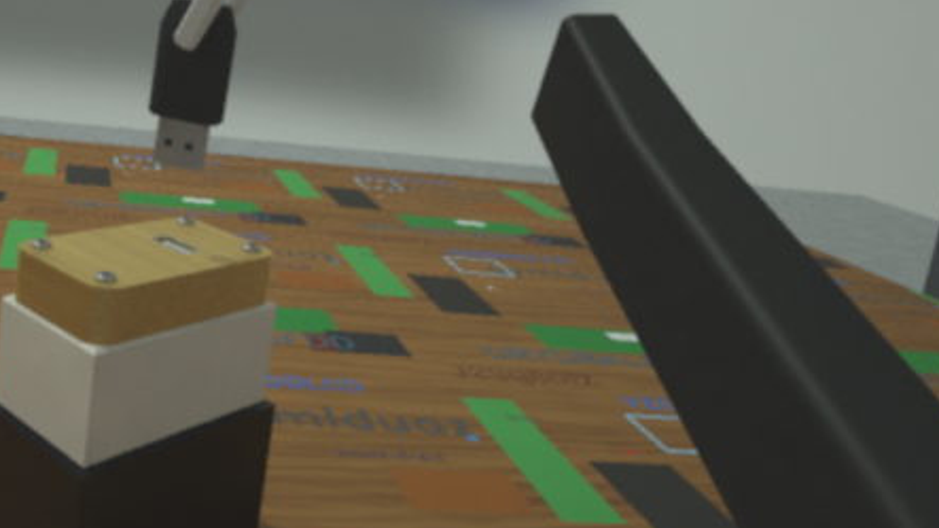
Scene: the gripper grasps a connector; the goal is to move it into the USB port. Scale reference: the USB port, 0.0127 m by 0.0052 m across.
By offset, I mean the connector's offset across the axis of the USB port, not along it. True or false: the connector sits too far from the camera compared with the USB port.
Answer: False
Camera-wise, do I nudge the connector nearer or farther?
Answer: farther
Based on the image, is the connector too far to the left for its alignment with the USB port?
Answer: Yes
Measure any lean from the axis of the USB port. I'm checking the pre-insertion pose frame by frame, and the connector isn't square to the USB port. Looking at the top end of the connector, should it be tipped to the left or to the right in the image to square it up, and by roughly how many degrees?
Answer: To the left, about 2°
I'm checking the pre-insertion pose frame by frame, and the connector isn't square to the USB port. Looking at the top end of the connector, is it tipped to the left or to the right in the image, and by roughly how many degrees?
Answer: To the right, about 2°
